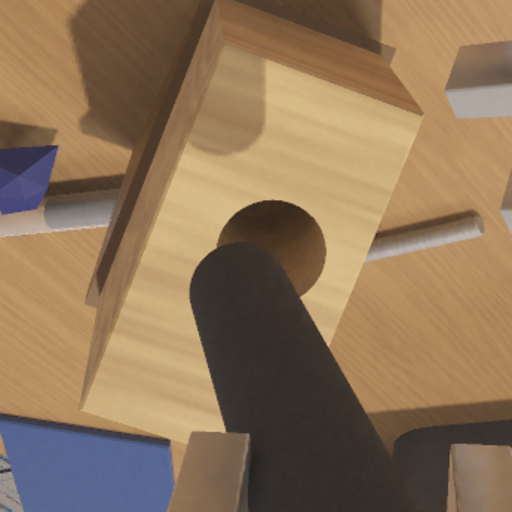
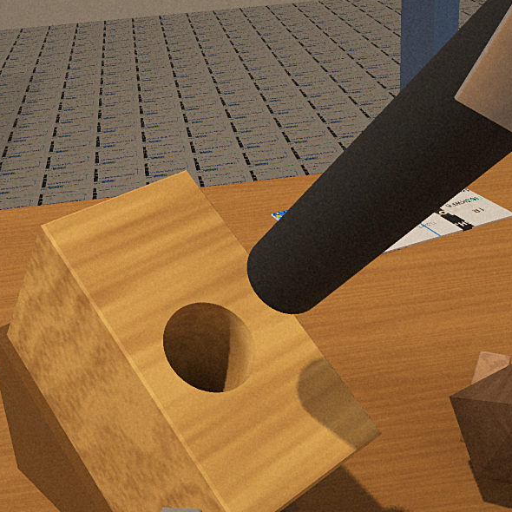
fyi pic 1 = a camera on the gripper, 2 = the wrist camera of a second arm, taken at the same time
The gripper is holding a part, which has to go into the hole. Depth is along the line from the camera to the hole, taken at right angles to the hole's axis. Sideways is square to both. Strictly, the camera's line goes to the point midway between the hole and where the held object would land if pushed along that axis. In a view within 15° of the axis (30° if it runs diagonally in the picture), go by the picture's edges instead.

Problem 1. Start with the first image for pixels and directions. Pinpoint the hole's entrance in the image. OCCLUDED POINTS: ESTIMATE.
(271, 253)
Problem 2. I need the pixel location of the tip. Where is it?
(238, 290)
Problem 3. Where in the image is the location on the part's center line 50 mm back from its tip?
(294, 424)
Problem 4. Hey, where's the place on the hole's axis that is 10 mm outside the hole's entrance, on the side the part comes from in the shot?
(275, 275)
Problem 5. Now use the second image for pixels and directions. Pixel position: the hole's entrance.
(210, 346)
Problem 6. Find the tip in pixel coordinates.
(286, 274)
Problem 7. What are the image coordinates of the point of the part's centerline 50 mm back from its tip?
(449, 125)
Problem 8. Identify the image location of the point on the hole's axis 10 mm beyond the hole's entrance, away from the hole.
(227, 322)
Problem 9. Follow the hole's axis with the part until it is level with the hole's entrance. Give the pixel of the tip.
(239, 333)
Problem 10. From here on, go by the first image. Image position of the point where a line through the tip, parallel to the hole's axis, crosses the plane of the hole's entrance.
(233, 236)
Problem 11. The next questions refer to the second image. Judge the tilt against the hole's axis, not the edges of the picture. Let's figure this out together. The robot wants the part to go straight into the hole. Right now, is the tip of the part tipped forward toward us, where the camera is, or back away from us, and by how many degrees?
Back away from us, 5.0 degrees.
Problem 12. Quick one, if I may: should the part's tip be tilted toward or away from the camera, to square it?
Toward
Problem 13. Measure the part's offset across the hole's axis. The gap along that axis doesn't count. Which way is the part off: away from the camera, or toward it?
away
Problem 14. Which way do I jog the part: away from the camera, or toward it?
toward
